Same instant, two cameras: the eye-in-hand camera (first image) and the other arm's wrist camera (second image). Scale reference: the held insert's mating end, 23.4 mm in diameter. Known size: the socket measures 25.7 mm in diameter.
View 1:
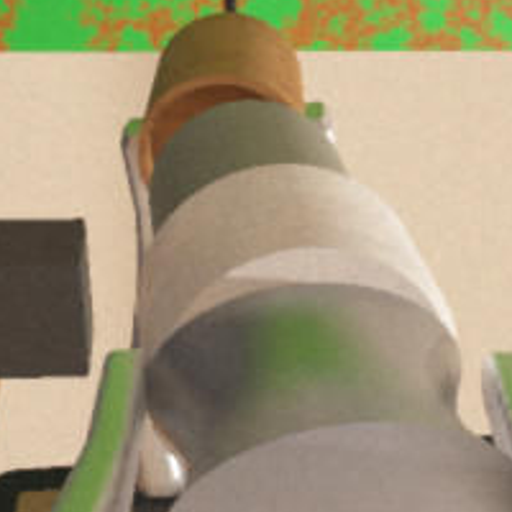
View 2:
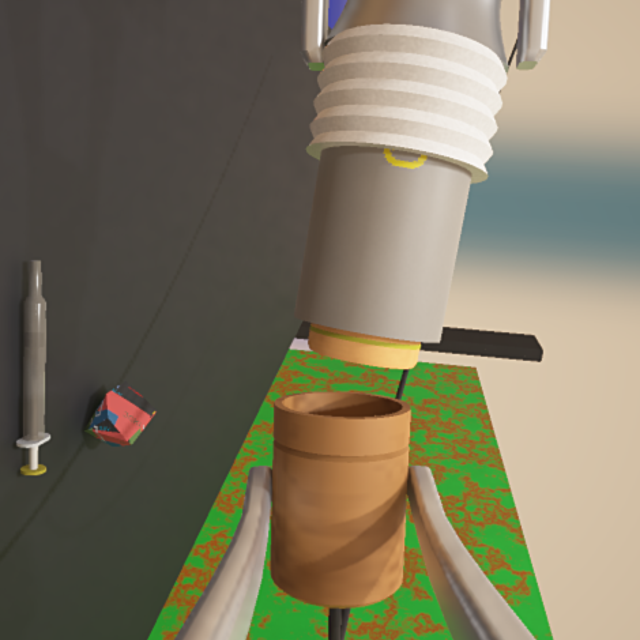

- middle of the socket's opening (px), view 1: [222, 155]
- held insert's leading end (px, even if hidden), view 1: [243, 178]
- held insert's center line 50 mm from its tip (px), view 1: [290, 332]
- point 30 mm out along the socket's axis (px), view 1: [215, 233]
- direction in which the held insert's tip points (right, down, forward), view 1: [-0.14, -0.35, 0.93]
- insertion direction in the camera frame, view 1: [-0.01, -0.36, 0.93]
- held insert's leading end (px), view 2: [361, 357]
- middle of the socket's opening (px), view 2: [342, 403]
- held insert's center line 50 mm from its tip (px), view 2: [404, 117]
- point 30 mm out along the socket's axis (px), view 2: [347, 262]
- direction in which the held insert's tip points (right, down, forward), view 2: [-0.17, 0.98, 0.11]
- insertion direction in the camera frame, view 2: [-0.03, 0.99, 0.11]
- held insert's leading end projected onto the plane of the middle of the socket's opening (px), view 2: [359, 404]
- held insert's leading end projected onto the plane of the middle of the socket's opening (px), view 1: [244, 154]
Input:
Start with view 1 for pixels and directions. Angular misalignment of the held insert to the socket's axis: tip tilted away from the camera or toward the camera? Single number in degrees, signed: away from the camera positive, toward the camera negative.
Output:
1
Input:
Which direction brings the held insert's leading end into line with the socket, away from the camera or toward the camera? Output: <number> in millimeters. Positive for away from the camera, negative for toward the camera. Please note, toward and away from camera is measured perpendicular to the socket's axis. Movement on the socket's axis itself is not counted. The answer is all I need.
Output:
0.5
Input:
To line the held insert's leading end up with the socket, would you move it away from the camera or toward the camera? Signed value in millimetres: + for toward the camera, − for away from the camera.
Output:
-0.5
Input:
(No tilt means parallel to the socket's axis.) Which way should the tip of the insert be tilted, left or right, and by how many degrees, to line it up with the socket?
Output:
Right, 8 degrees
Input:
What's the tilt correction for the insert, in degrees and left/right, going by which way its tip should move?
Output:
8° right
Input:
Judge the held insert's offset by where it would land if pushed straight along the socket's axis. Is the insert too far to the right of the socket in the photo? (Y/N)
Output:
Y
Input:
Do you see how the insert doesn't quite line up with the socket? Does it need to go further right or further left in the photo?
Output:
It needs to go further left.
